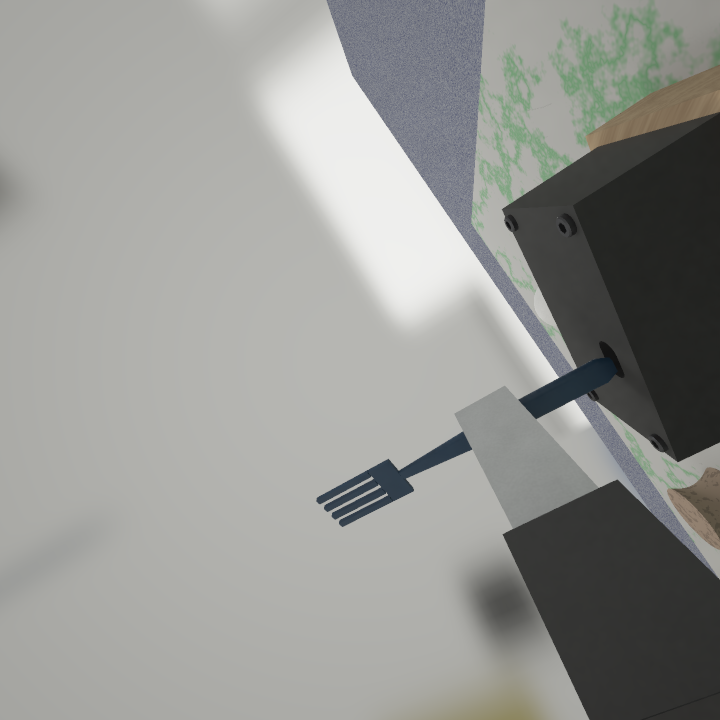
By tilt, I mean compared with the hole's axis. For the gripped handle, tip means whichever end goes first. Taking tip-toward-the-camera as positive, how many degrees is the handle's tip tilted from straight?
6.4 degrees
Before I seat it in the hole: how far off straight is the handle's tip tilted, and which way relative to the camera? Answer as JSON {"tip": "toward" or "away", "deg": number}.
{"tip": "toward", "deg": 6.4}
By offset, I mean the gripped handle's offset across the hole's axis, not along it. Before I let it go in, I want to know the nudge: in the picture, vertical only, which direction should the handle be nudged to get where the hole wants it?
Up
